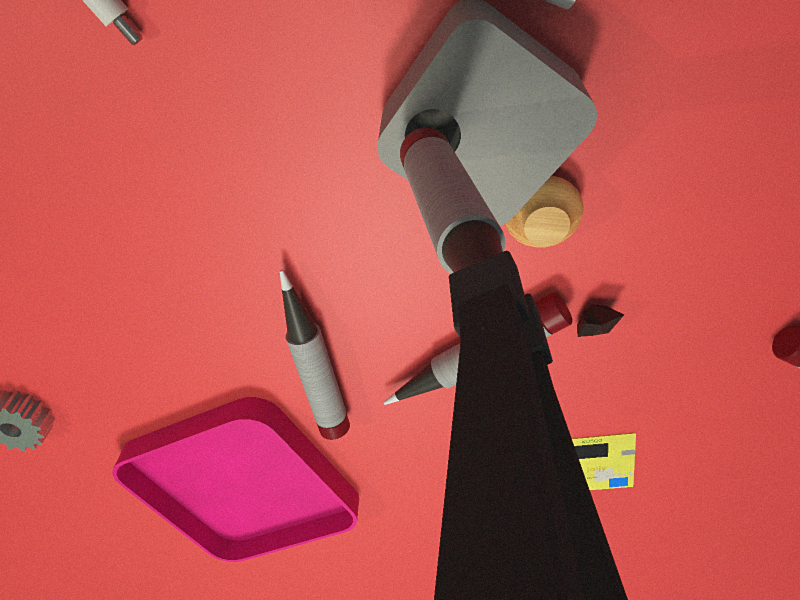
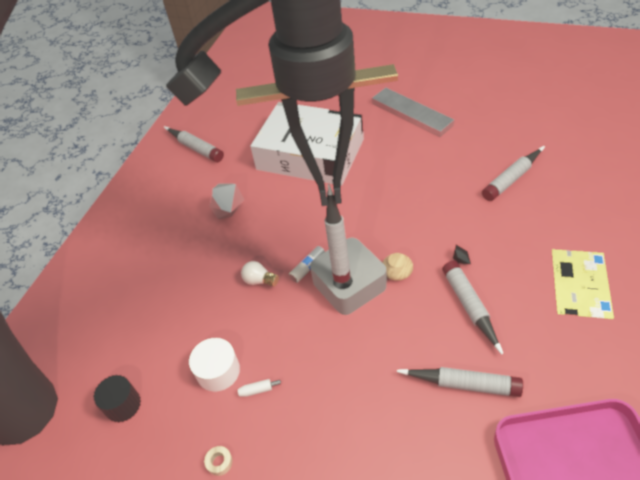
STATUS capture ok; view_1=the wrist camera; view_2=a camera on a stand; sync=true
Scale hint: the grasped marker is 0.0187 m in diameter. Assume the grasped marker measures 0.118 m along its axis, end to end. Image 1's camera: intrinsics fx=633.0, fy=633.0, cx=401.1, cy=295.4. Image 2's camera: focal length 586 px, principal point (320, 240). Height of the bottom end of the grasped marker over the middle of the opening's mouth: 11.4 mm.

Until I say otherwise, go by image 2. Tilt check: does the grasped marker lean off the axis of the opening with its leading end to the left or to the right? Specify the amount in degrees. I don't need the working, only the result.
Right, 1°
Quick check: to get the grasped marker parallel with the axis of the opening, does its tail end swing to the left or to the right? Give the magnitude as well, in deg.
Right, 1°
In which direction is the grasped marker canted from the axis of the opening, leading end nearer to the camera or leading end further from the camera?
Nearer
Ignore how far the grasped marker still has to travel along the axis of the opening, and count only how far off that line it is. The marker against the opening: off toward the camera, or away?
toward the camera
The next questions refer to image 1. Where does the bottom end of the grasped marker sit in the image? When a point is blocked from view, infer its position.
(424, 151)
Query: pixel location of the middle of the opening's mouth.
(432, 136)
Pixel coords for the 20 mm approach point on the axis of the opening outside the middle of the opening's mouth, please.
(432, 159)
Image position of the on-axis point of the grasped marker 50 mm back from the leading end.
(451, 206)
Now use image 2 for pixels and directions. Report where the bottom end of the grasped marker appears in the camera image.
(342, 277)
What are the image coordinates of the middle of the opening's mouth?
(342, 281)
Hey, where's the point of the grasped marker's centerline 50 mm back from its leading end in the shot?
(336, 240)
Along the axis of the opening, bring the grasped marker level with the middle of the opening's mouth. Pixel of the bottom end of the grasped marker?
(342, 283)
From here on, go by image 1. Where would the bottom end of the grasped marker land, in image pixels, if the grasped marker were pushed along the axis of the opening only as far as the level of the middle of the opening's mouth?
(424, 139)
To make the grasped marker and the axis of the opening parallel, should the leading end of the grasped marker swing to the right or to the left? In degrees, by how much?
Right, 10°
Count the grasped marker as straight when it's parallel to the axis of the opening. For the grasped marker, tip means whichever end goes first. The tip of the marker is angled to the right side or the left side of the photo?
It is angled to the left side.
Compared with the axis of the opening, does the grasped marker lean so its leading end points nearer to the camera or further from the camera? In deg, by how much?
Further, 5°
